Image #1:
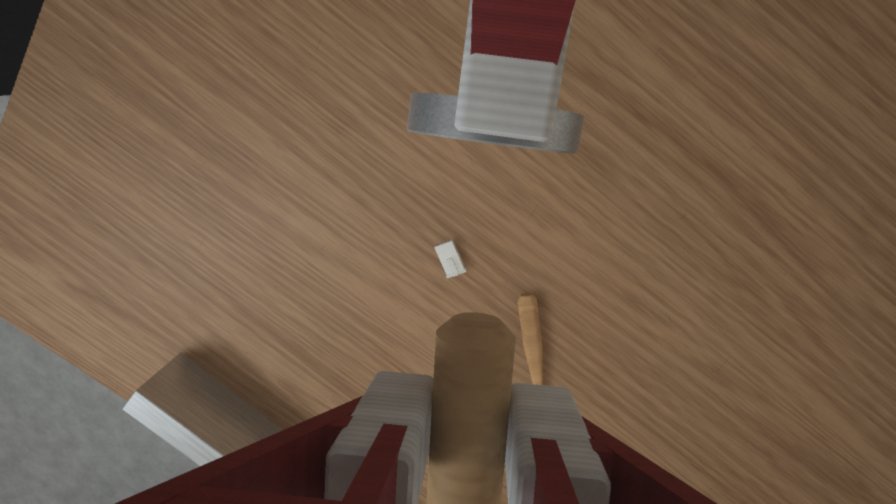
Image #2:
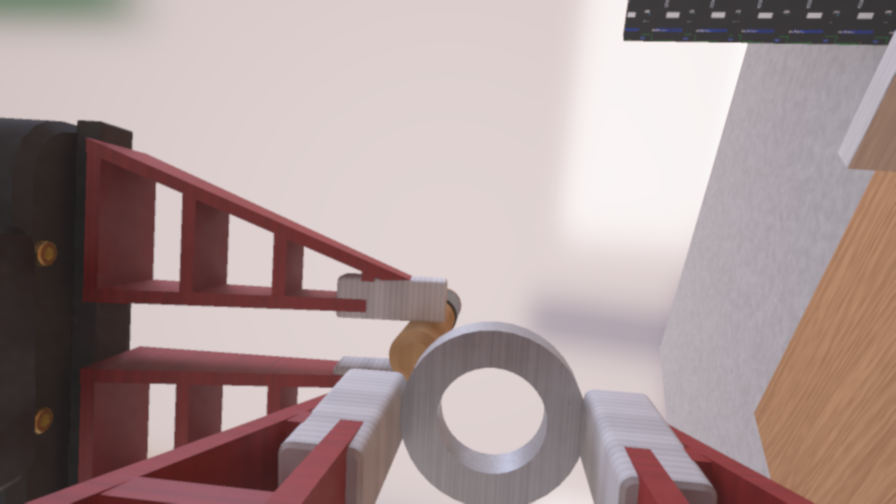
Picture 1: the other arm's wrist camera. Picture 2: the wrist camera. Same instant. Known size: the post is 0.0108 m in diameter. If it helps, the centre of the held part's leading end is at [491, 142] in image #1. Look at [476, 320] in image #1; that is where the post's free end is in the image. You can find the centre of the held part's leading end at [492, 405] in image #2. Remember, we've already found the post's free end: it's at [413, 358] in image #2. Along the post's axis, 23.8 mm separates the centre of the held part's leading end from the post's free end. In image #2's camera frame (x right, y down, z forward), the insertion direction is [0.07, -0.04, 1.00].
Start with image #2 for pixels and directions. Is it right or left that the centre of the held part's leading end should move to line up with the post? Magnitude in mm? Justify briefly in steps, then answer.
Leading end at [492, 405], post at [413, 358]
Gap along the axis ≈ 23.8 mm
Pushed straight on, it lands at [490, 365]
Its miss has a component of 76.8 px right
Scale that way ≈ 5.0 px/mm
Offset = 76.8 / 5.0 = 15.4 mm
Answer: Left, 15.4 mm

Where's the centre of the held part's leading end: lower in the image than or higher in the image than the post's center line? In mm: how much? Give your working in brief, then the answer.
Leading end at [492, 405], post at [413, 358]
Gap along the axis ≈ 23.8 mm
Pushed straight on, it lands at [490, 365]
Its miss has a component of 5.4 px down in the image
Scale that way ≈ 4.97 px/mm
Offset = 5.4 / 4.97 = 1.1 mm
Answer: Lower, 1.1 mm

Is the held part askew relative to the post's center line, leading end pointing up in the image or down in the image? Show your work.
Leading end at [492, 405]
10 mm back along its center line: [490, 436]
If it were straight, that would be at [493, 431]
The difference has a component of 5.3 px down in the image
At about 7.45 px/mm, that's 5.3 / 7.45 = 0.7 mm
Its tail end leans asin(0.7 / 10) = 4° that way, so its leading end points up in the image
Answer: Up

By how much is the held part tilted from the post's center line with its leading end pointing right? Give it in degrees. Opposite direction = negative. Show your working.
Leading end at [492, 405]
10 mm back along its center line: [490, 436]
If it were straight, that would be at [493, 431]
The difference has a component of 3.0 px left
At about 7.58 px/mm, that's 3.0 / 7.58 = 0.4 mm
Its tail end leans asin(0.4 / 10) = 2° that way, so its leading end points right
Answer: 2
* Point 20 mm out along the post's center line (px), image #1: [487, 170]
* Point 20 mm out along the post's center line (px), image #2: [396, 388]
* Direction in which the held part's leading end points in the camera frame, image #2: [0.11, -0.11, 0.99]
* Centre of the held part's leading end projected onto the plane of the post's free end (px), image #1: [480, 290]
